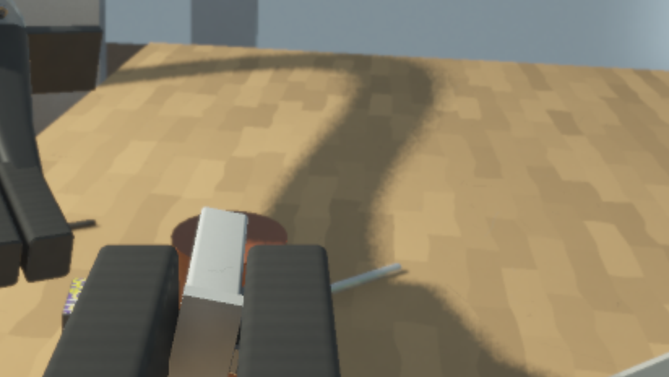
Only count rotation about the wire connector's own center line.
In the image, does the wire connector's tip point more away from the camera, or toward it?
Away
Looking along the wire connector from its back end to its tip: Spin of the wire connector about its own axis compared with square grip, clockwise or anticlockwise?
Clockwise
